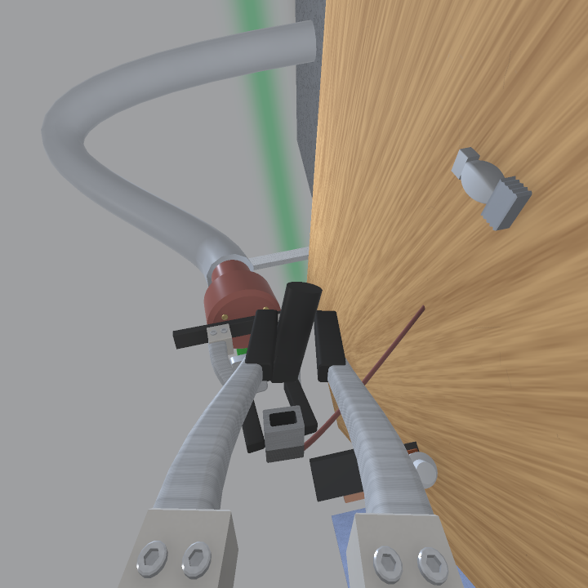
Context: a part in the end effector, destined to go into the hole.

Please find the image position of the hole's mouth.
(283, 418)
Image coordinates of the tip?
(282, 377)
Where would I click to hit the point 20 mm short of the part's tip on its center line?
(290, 344)
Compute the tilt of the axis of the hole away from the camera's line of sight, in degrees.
41
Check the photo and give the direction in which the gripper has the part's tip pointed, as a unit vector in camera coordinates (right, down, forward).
[-0.21, 0.89, 0.39]
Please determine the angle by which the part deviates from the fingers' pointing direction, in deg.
96
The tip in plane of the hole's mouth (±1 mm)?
No
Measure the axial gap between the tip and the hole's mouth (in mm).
28.4
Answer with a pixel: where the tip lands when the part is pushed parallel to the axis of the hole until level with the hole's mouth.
(283, 418)
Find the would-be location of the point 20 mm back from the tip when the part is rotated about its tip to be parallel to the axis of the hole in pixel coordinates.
(281, 344)
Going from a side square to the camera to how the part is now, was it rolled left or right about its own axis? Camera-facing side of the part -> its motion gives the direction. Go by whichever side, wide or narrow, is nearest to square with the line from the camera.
Right
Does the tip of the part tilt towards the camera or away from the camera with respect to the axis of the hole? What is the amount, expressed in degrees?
2° towards
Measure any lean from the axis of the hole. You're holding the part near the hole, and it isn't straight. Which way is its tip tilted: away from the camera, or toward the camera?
toward
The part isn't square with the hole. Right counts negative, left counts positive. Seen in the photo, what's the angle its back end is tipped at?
-12°
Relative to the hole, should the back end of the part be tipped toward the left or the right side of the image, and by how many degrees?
Toward the left side, 12 degrees
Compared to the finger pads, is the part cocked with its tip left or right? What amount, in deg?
12° left
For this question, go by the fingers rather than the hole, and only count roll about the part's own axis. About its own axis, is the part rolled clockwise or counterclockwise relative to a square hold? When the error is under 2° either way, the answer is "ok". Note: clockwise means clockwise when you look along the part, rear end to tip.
Counterclockwise
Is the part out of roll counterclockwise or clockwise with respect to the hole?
Counterclockwise
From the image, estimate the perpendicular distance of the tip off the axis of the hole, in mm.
0.0
